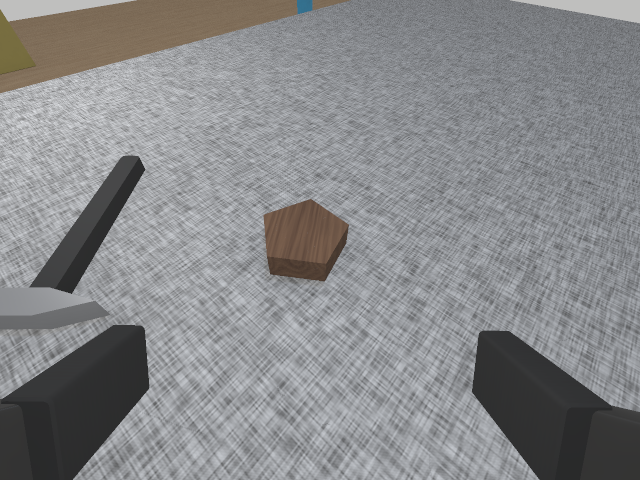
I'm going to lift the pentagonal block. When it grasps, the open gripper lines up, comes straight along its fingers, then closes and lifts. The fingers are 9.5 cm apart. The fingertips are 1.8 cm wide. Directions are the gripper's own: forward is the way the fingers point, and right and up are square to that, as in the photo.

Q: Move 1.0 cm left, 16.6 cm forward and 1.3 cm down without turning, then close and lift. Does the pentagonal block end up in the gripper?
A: Yes.
